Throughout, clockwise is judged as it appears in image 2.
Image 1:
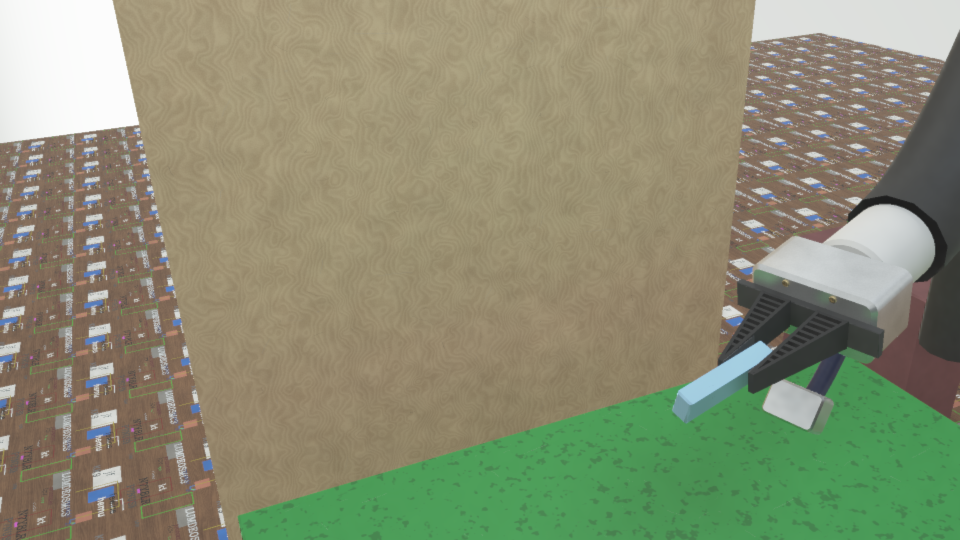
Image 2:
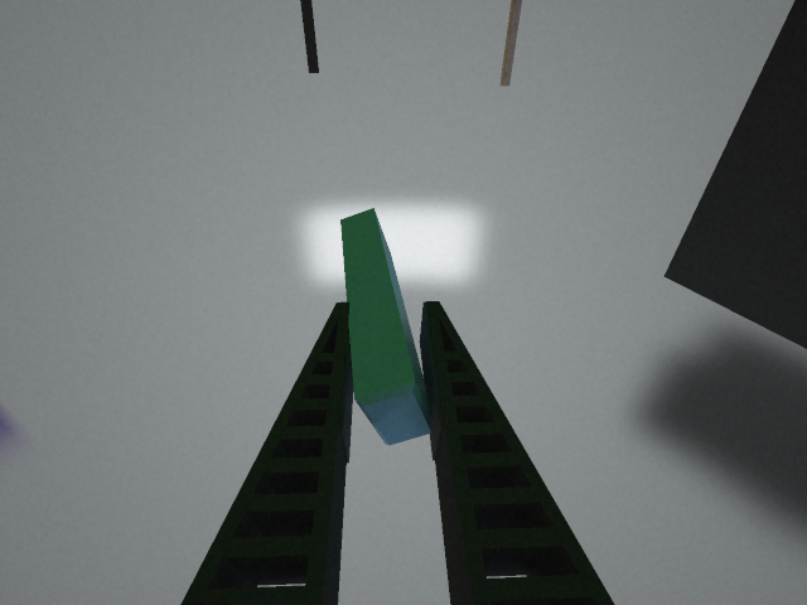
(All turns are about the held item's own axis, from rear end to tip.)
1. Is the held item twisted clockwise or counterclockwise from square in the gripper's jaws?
counterclockwise

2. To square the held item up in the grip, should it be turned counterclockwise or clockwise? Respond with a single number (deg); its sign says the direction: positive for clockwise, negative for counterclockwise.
18

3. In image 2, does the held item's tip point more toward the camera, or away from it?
away

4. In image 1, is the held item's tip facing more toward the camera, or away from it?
toward
